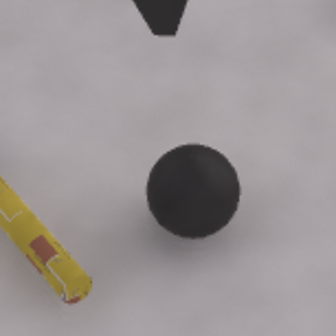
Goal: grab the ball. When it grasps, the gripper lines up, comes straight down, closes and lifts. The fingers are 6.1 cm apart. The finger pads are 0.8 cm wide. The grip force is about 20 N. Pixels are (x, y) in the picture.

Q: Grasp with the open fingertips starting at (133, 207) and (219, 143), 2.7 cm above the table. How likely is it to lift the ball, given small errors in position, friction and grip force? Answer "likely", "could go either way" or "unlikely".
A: could go either way
